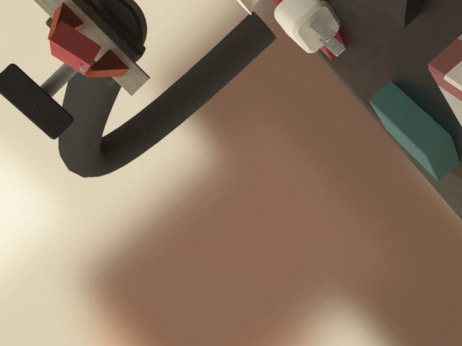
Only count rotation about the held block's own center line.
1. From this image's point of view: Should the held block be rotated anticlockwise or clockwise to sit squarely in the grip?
Clockwise
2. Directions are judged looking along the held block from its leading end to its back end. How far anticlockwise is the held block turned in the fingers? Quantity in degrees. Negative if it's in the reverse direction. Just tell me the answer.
+12.6
